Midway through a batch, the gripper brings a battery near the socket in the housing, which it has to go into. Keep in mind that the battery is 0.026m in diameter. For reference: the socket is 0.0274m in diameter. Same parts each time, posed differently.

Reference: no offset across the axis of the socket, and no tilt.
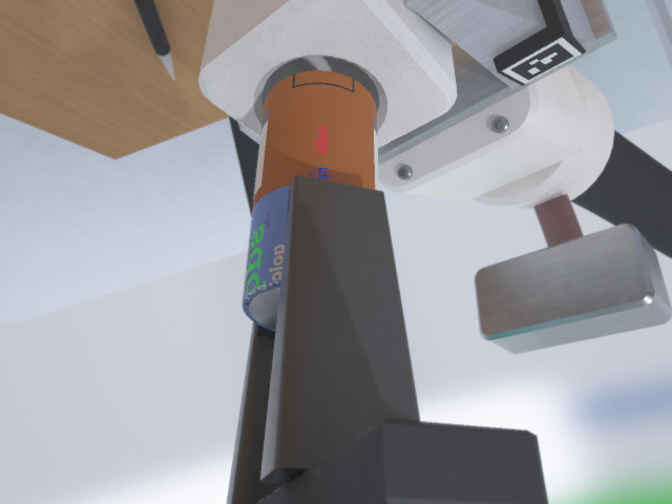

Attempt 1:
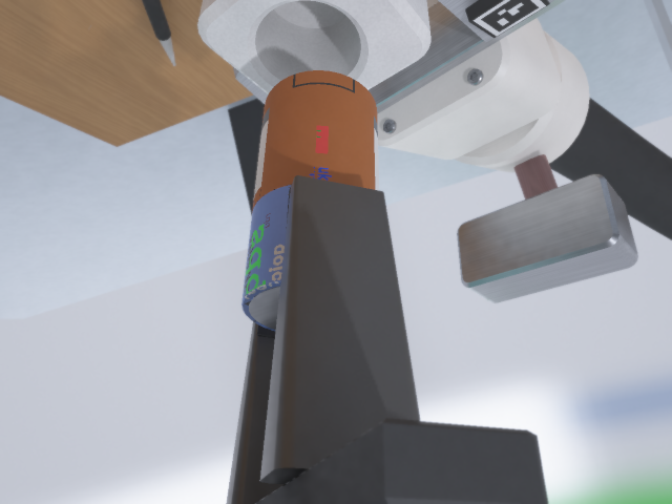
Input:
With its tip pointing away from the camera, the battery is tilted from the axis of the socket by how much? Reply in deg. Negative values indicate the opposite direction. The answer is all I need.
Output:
0

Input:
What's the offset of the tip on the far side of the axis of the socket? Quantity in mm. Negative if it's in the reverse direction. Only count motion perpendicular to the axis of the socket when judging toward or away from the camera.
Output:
-3.0

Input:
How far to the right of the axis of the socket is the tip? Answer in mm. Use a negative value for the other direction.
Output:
3.9

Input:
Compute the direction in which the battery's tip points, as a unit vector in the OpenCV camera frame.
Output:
[0.01, -0.86, 0.51]

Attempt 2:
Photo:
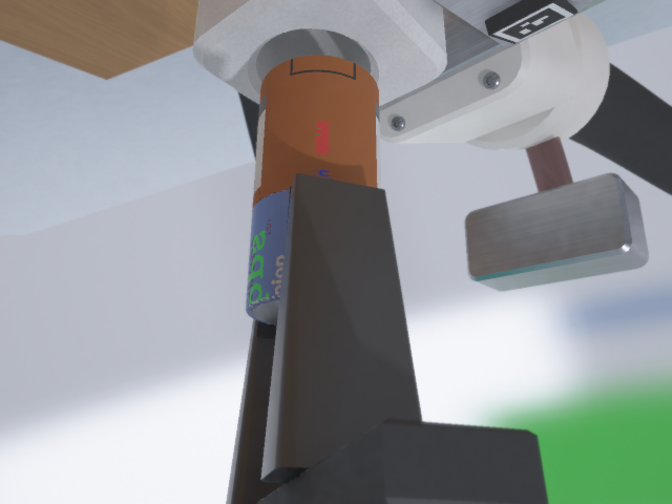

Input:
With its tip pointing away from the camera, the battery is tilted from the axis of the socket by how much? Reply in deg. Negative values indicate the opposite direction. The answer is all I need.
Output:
0

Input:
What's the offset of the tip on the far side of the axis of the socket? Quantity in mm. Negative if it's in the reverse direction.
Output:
-6.2

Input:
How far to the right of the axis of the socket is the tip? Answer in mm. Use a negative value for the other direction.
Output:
1.6

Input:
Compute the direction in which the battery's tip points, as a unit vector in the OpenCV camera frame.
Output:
[0.00, -0.93, 0.36]

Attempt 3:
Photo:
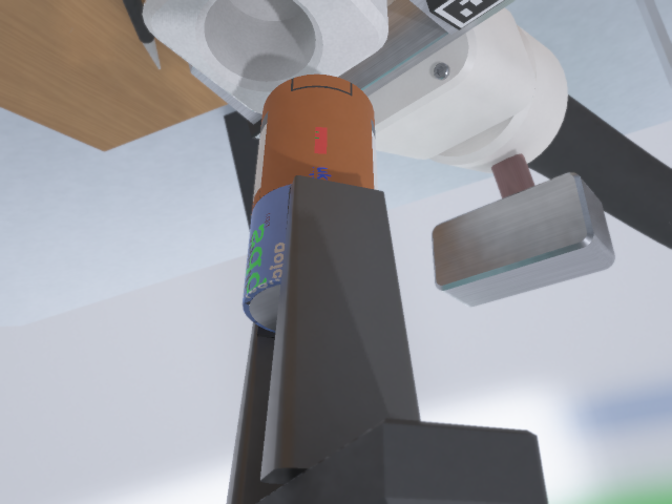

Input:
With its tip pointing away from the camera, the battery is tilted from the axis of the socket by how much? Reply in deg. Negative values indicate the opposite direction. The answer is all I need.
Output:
1

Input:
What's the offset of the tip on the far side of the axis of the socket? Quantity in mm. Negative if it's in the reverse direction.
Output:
2.2

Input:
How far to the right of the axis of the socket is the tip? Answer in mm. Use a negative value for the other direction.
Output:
15.4

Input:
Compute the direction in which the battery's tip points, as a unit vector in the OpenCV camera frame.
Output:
[0.00, -0.84, 0.54]

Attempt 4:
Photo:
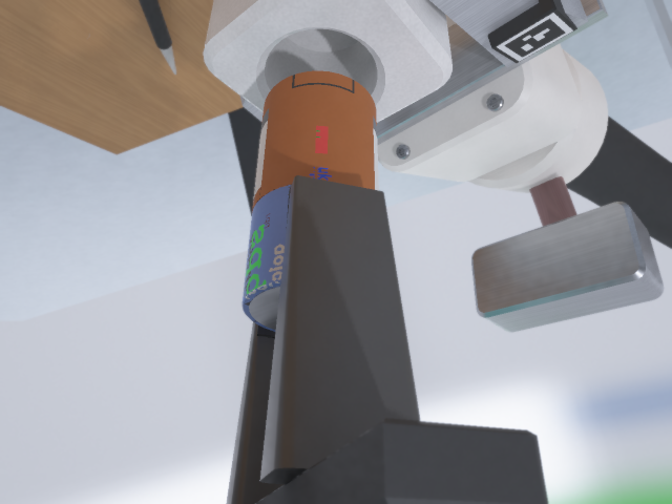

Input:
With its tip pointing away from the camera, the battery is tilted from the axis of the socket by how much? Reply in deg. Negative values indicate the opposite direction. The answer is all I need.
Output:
0

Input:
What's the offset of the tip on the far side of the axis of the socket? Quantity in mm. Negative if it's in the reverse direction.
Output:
0.0

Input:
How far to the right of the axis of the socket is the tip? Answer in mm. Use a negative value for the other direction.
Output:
0.1

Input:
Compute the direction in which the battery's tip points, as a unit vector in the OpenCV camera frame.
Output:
[0.01, -0.86, 0.51]

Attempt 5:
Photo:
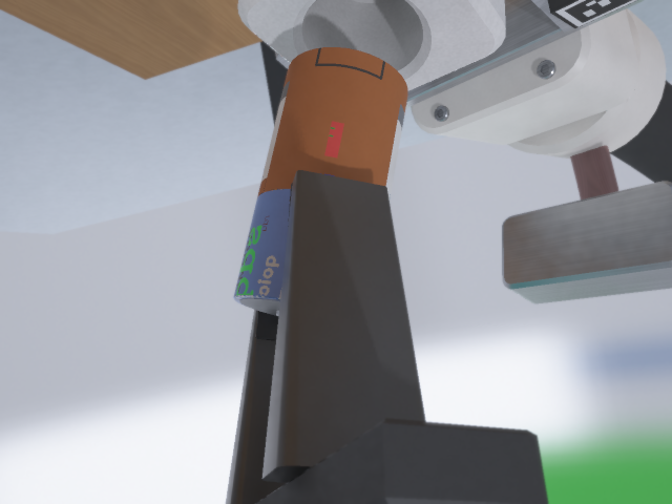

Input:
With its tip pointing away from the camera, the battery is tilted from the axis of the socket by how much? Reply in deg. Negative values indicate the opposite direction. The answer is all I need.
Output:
-9

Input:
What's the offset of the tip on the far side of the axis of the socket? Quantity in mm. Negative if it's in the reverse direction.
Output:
-1.1

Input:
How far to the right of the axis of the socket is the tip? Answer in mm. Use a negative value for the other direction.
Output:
-2.1

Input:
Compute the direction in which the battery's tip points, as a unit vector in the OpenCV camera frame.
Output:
[0.18, -0.95, 0.25]

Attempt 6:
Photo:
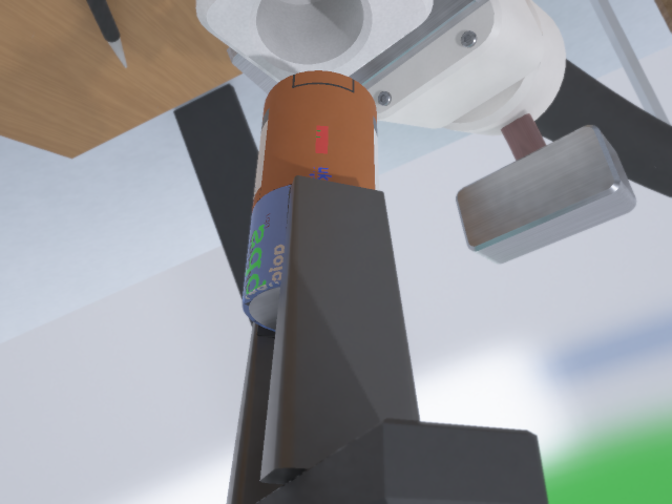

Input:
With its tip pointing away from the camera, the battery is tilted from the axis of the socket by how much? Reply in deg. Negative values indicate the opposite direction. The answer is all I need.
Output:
2

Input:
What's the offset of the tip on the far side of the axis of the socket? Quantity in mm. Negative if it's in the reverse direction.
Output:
2.0

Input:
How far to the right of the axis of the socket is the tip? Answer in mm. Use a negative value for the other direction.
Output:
-0.9

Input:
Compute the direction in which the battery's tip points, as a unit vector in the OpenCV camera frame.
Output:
[0.01, -0.86, 0.51]

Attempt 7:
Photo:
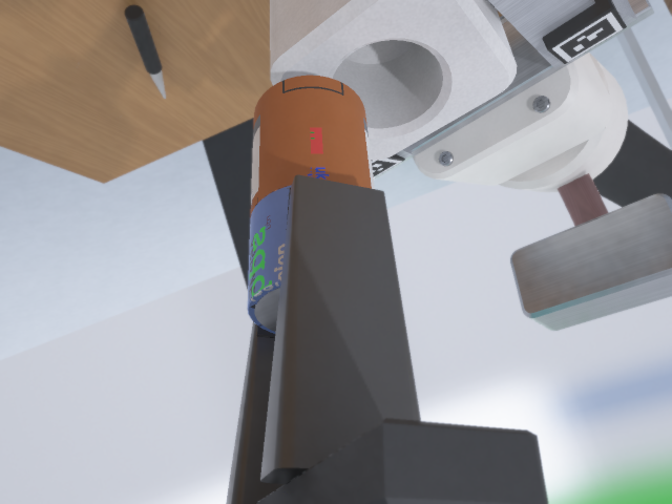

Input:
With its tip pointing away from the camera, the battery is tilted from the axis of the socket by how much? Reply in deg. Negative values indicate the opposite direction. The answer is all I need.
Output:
1

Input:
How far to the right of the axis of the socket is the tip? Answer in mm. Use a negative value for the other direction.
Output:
-18.9

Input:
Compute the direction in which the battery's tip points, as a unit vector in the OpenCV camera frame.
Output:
[-0.06, -0.84, 0.54]
